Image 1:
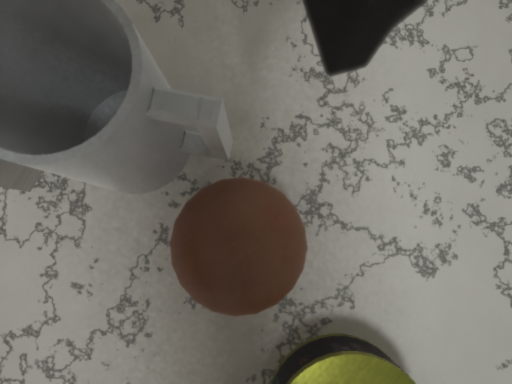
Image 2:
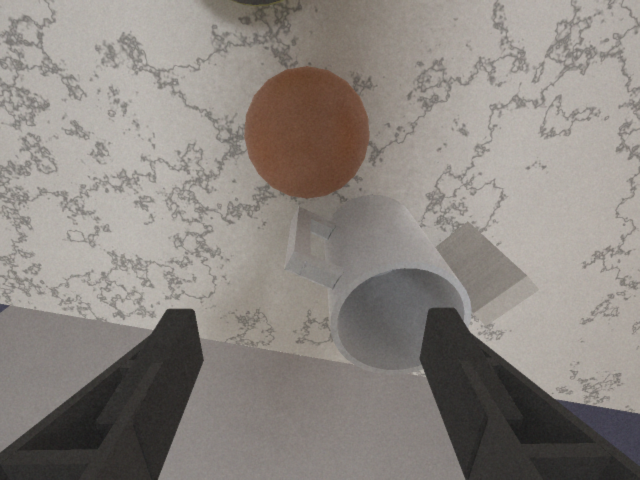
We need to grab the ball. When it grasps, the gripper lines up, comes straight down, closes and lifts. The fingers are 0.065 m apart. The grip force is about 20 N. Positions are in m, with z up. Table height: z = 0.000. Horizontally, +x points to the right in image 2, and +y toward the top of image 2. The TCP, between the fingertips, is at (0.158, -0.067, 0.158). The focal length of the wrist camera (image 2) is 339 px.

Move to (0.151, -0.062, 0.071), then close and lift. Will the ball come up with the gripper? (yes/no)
no

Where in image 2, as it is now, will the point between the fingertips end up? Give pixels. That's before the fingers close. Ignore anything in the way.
(299, 212)

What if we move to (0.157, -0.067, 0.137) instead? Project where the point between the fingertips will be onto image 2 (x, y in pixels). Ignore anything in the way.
(310, 292)

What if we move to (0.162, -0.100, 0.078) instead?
(320, 282)
